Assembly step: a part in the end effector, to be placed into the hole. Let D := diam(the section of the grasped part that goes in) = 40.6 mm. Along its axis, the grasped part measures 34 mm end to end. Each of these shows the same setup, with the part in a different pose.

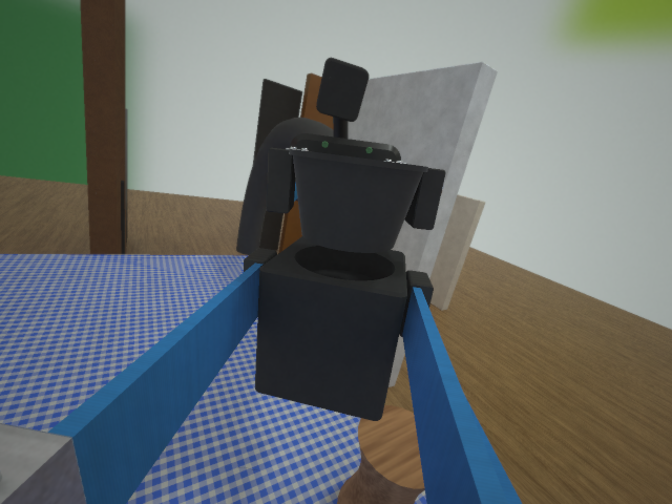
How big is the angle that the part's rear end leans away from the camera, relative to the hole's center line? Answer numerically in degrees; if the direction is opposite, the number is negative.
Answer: 0
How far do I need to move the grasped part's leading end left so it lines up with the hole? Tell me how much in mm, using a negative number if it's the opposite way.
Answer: 0.0
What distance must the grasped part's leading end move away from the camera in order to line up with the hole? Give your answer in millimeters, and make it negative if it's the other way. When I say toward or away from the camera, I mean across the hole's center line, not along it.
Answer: 0.0
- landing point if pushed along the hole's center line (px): (345, 260)
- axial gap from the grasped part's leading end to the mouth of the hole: 10.5 mm

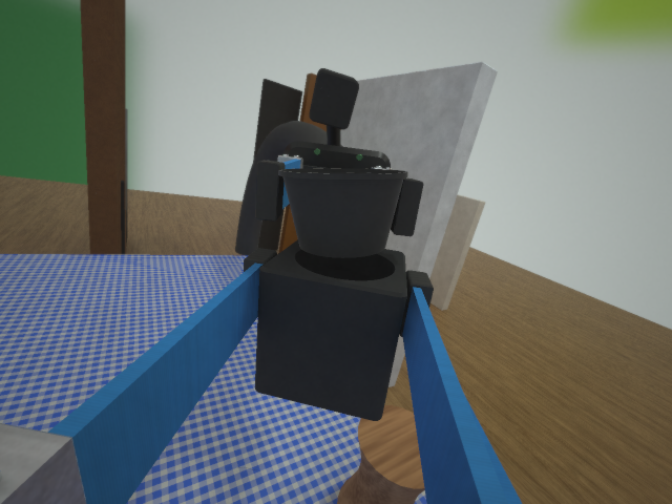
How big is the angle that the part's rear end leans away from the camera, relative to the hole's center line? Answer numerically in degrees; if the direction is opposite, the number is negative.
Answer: 0
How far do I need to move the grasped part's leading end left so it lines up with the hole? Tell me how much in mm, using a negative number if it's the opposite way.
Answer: -2.2
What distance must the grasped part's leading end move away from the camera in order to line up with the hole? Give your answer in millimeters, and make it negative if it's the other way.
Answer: -8.9
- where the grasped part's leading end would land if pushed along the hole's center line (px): (341, 253)
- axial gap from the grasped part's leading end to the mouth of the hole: 4.7 mm

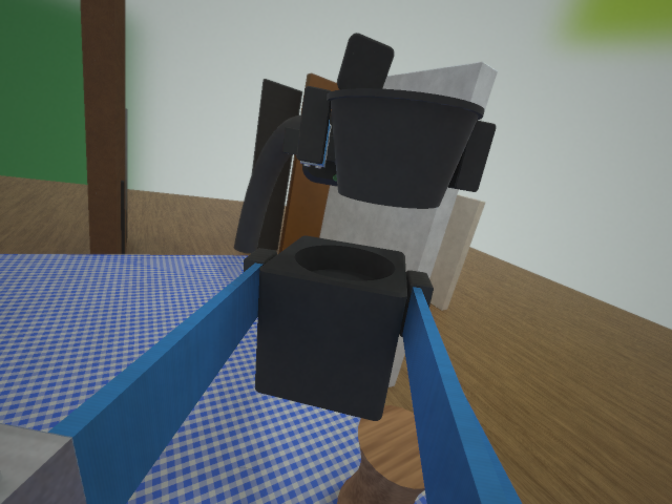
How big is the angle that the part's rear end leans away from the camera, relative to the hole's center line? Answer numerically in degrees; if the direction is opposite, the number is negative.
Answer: -2
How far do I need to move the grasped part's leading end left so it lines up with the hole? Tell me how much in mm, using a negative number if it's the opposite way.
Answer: +14.0
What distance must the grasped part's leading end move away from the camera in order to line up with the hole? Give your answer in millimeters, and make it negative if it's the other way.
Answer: +4.3
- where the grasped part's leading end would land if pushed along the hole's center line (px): (376, 268)
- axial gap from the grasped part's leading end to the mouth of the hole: 30.7 mm

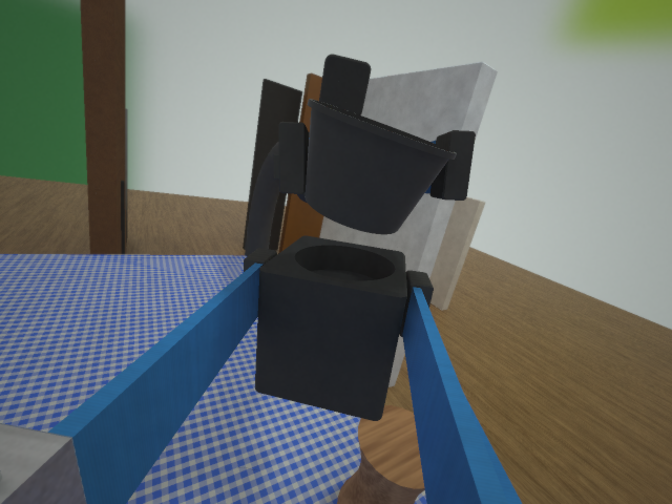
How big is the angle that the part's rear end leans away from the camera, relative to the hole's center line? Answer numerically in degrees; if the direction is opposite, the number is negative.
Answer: -8
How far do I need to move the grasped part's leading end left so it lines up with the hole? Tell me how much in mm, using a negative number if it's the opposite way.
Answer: +0.3
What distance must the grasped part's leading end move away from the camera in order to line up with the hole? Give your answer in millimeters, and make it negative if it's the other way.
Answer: +4.9
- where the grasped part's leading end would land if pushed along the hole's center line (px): (345, 264)
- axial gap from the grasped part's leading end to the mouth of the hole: 23.7 mm

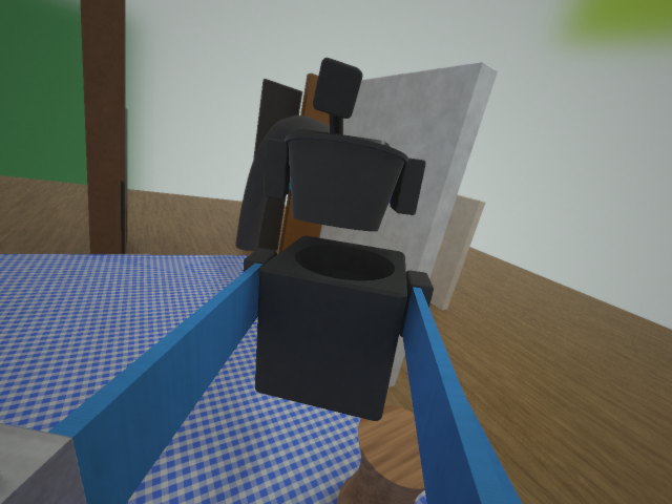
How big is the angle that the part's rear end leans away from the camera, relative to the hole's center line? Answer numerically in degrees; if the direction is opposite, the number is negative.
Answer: +9
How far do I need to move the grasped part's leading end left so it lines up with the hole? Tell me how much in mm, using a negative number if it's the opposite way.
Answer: -6.5
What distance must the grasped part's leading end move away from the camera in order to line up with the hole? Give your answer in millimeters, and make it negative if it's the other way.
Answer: -11.6
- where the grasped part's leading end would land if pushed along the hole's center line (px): (332, 250)
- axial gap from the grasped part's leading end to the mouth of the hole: 13.5 mm

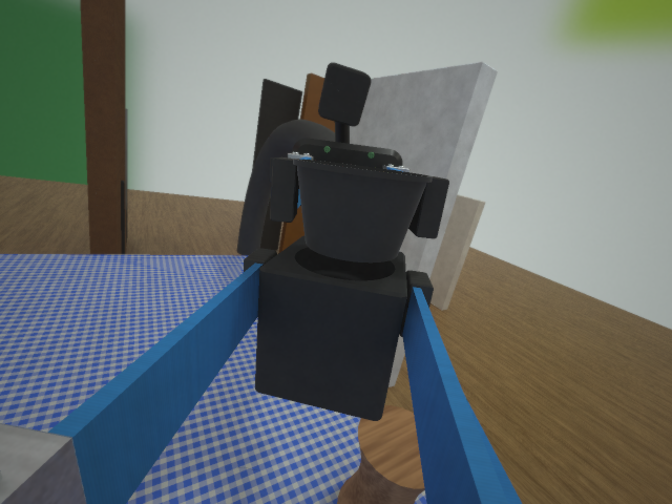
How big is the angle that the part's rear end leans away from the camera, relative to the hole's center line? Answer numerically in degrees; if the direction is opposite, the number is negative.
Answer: 0
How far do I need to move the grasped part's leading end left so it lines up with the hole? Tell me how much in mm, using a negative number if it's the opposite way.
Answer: +2.0
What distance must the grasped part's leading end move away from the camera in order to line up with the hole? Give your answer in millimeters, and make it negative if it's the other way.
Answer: +1.0
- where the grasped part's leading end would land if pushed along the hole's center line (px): (349, 261)
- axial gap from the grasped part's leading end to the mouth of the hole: 7.1 mm

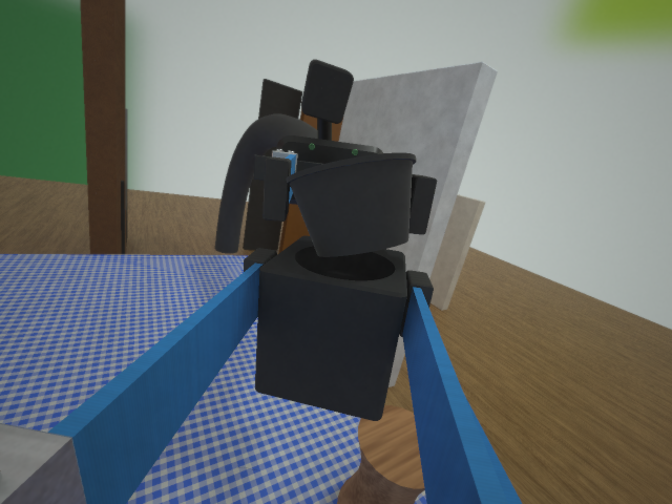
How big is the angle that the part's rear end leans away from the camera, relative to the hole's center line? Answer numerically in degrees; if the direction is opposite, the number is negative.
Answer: +10
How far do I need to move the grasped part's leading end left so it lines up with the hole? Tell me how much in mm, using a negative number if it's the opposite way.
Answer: +6.8
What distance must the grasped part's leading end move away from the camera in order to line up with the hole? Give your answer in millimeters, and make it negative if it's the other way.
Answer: -0.7
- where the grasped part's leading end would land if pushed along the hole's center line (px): (360, 262)
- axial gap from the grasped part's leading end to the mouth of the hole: 7.0 mm
